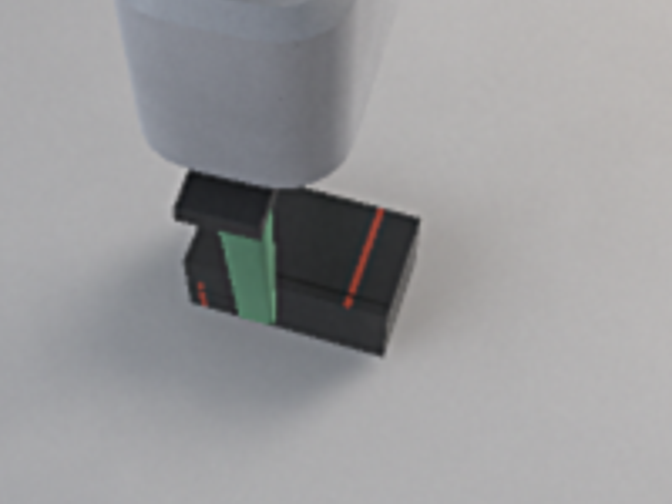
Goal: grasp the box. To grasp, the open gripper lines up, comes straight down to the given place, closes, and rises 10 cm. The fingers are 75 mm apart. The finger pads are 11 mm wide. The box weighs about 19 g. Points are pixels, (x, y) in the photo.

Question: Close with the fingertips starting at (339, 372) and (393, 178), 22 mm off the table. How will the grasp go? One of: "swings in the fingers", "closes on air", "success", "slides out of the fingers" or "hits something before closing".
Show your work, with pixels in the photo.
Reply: Way in: clear.
The fingers overlap it by 6 mm from their tips.
Width at the pads: 39 mm
Once gripped, the pads press on it about 5° from head-on.
Weight: about 19 g
Center of mass: (303, 261), 23 mm horizontally from the middle of where it's gripped
The pads can hold that.
Answer: success
